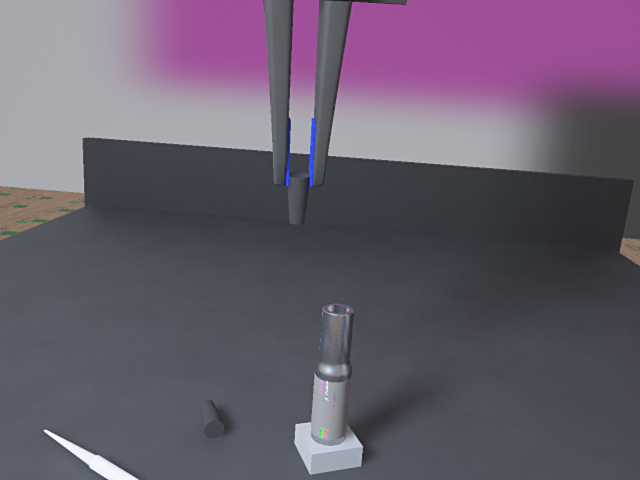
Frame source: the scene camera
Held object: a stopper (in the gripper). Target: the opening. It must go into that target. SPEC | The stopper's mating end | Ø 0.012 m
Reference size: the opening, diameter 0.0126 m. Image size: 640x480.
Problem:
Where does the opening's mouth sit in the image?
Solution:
(338, 309)
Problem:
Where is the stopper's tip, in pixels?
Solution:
(296, 221)
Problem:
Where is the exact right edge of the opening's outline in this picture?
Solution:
(349, 309)
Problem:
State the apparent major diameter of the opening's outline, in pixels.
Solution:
22
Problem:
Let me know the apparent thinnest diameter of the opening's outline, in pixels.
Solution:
8
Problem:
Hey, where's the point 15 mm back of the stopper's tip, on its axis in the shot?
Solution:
(297, 198)
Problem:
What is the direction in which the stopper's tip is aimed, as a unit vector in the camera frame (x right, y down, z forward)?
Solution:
[-0.06, 0.91, 0.40]
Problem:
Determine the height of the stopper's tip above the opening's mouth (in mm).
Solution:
43.7
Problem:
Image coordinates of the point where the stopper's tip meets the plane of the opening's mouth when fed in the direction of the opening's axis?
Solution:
(293, 289)
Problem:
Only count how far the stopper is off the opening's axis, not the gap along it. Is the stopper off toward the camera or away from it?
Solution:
away
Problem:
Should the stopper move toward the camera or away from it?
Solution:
toward
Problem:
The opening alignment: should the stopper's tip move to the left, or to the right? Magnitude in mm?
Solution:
28.2 mm right
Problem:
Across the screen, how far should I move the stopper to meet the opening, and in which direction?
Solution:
28.2 mm to the right
